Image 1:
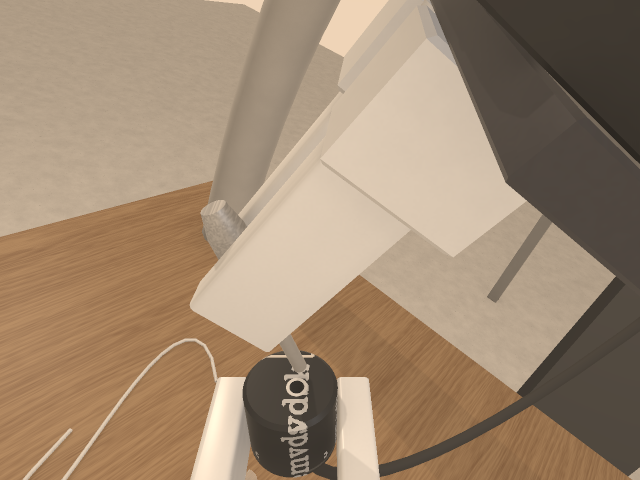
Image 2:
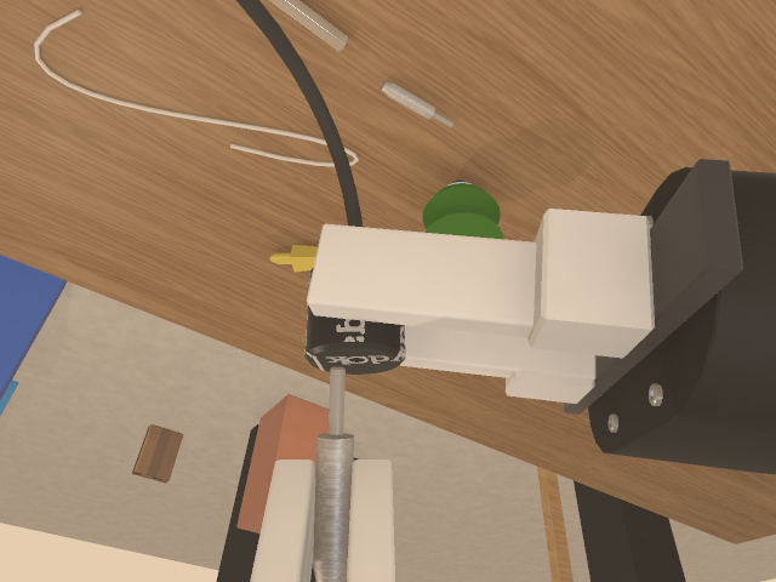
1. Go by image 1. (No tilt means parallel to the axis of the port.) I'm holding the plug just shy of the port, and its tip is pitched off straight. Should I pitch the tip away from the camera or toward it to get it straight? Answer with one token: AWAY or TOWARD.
AWAY

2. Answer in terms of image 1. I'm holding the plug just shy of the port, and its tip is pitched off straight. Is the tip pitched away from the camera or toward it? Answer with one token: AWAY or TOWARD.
TOWARD

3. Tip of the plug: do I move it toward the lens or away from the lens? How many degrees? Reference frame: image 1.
Away from the lens, 5°

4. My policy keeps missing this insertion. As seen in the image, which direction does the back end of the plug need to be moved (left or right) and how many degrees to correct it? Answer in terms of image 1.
Right, 19 degrees

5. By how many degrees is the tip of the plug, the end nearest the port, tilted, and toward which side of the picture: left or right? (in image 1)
19° to the right

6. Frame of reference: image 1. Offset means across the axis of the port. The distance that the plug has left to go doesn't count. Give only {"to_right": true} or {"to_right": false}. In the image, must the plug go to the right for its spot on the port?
{"to_right": false}

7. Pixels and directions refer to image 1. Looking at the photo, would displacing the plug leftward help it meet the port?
Yes

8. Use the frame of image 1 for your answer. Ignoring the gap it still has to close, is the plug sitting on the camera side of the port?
No

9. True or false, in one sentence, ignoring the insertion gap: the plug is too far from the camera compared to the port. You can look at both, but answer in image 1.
True, it is too far from the camera.
